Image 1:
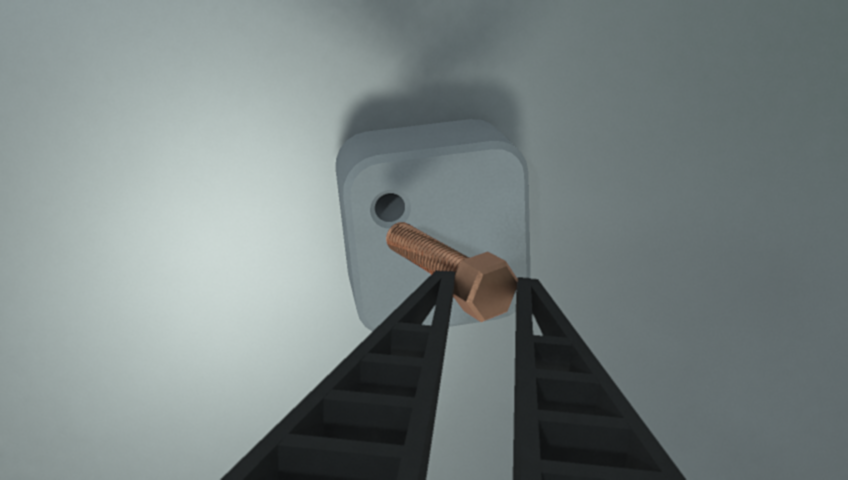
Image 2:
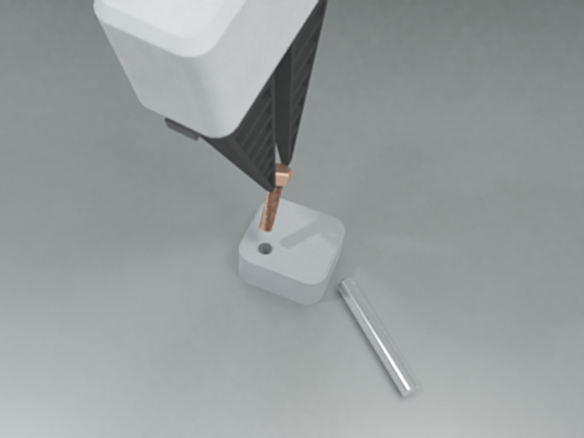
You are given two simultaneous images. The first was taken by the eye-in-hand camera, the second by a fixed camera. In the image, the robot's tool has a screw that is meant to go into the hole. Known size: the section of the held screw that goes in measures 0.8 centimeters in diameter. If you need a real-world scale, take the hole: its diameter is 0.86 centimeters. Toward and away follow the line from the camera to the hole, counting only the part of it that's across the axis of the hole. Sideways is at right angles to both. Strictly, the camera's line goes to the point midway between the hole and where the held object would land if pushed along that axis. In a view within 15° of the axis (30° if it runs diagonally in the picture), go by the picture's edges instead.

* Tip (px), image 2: [265, 228]
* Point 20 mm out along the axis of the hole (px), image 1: [402, 236]
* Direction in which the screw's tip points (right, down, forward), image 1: [-0.55, -0.31, 0.78]
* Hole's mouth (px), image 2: [265, 247]
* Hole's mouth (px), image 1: [390, 209]

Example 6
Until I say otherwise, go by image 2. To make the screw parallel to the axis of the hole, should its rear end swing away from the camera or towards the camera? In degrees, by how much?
Towards, 21°

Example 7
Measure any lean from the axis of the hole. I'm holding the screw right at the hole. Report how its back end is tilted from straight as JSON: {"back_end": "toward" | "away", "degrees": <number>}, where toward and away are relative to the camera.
{"back_end": "away", "degrees": 21}
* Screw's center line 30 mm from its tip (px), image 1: [468, 277]
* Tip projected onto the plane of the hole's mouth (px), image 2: [264, 248]

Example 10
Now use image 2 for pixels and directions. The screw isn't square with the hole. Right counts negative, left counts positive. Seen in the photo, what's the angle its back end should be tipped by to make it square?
8°

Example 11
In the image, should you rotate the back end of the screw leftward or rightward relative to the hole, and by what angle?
Leftward, 8°

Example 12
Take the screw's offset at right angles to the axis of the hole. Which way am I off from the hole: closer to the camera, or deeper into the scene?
Closer to the camera.

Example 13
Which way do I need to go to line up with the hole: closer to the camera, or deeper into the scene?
Deeper into the scene.
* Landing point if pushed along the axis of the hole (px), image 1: [387, 208]
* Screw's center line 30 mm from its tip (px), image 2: [276, 183]
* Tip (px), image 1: [398, 236]
